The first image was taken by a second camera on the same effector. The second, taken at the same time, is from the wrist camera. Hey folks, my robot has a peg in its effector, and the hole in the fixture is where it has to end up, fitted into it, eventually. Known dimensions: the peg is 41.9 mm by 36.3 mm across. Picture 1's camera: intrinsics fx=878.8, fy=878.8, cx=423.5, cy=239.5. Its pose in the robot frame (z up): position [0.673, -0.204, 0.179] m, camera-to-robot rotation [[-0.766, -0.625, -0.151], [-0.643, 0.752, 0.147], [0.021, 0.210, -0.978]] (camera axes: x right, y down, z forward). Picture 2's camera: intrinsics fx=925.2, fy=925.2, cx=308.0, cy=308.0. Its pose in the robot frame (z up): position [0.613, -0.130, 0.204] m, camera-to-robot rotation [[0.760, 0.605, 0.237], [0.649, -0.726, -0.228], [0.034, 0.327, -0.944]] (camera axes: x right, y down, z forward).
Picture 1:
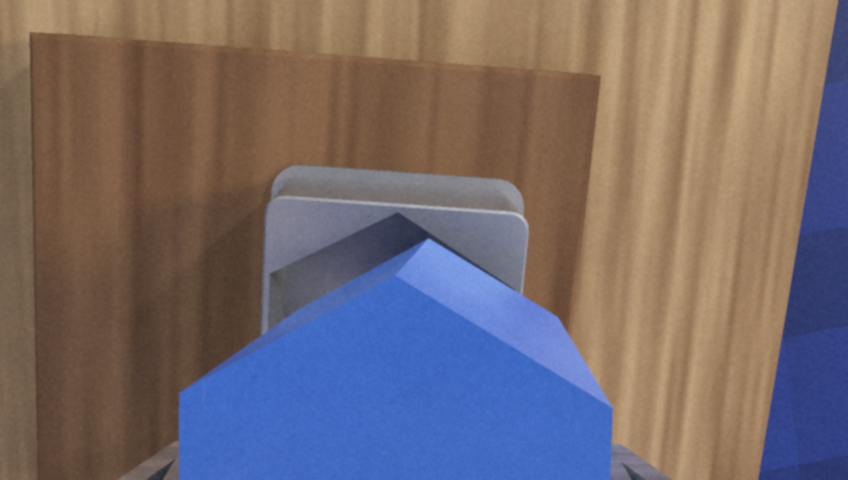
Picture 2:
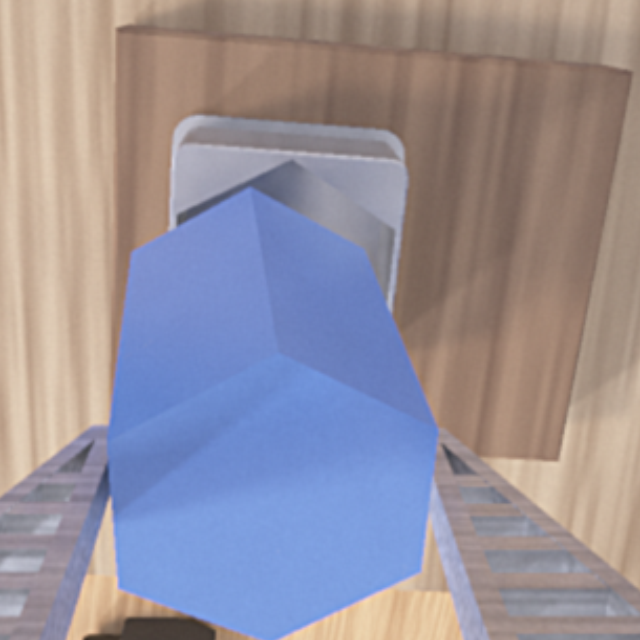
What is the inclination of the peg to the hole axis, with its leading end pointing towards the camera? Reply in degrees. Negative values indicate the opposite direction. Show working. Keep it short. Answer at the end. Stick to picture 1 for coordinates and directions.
If it were straight, the peg would be seen about 22° from end-on
It's seen about 14° from end-on
Its tail end leans 22 - 14 = 8° nearer to the camera, so its leading end points further from the camera
Final answer: -8
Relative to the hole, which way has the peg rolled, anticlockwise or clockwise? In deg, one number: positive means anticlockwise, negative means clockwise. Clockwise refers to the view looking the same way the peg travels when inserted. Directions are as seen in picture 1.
3
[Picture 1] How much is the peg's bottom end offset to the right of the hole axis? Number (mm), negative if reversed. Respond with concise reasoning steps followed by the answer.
Leading end at [425, 387], hole at [388, 349]
Gap along the axis ≈ 15.4 mm
Pushed straight in, it lands at [423, 350]
Its miss has a component of 34.7 px to the right
Scale that way ≈ 6.35 px/mm
Offset = 34.7 / 6.35 = 5.5 mm
Final answer: 5.5
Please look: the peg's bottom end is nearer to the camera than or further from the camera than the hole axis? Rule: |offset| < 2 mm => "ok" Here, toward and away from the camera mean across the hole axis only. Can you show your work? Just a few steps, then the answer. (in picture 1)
Picture 1: leading end at [425, 387], hole at [388, 349]
Picture 2: leading end at [249, 309], hole at [282, 282]
Let g be the gap along the axis, d the offset away from picture 1's camera, and s the offset to the right in picture 1
s ≈ 5.5 mm
In picture 1 it looks 5.0 mm out along the axis: 0.33 g + 0.94 d - 0.06 s = 5.0
In picture 2 it looks 4.3 mm out along the axis: 0.3 g - 0.95 d - 0.02 s = 4.3
Solving: g = 15.5 mm, d = 0.2 mm
Final answer: ok
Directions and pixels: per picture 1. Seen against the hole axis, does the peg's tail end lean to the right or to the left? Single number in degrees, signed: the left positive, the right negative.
5
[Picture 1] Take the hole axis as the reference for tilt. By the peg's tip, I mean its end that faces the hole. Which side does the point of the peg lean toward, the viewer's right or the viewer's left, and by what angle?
The viewer's right, 5°
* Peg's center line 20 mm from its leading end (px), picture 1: [415, 426]
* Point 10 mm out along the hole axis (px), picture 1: [387, 372]
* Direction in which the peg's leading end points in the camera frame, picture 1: [0.06, -0.06, 1.00]
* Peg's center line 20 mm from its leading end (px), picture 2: [257, 374]
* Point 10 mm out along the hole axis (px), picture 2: [282, 300]
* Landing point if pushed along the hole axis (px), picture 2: [251, 281]
